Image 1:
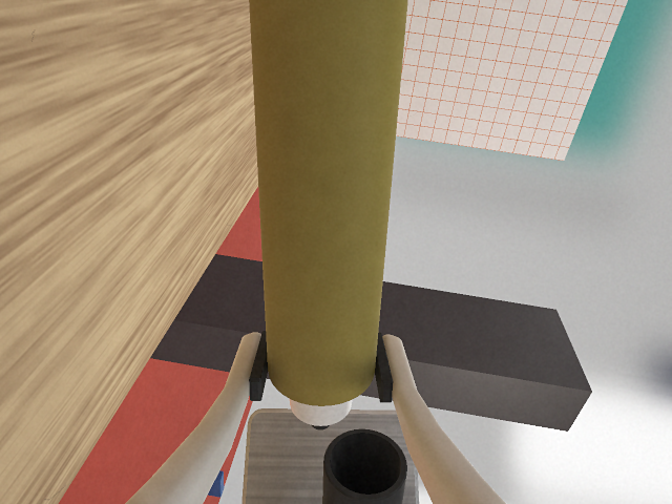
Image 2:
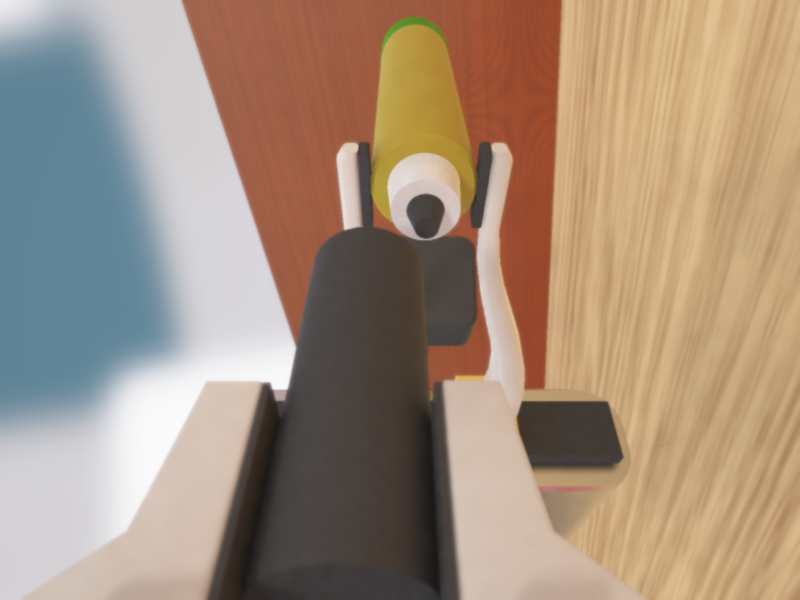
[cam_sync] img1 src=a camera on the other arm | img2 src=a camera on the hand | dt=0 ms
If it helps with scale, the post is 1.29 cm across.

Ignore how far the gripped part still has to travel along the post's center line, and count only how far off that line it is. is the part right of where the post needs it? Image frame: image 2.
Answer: no
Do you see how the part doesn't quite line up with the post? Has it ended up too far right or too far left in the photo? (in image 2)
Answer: It's ended up too far left.
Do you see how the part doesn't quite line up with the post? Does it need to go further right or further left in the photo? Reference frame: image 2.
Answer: It needs to go further right.
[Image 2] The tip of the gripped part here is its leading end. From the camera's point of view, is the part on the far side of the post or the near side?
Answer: The far side
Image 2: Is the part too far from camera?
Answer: Yes
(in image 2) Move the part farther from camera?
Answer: No
